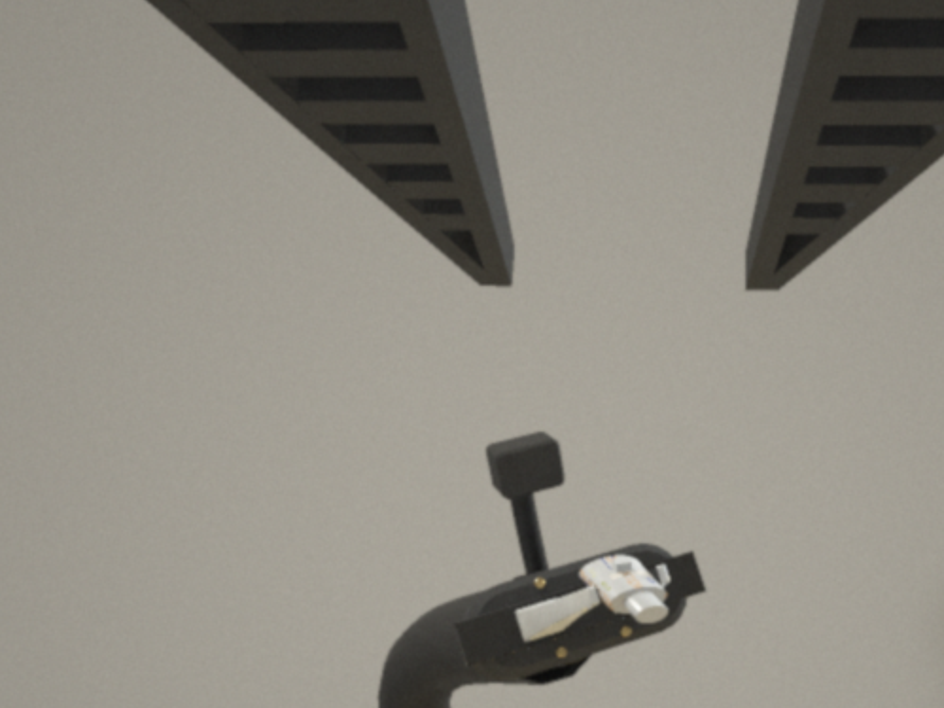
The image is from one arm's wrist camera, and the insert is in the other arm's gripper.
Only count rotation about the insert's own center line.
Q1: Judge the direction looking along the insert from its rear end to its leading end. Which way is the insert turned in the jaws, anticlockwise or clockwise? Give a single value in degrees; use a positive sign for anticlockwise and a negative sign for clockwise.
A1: 9

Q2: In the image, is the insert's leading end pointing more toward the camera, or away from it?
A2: toward

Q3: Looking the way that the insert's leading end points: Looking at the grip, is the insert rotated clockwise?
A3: no
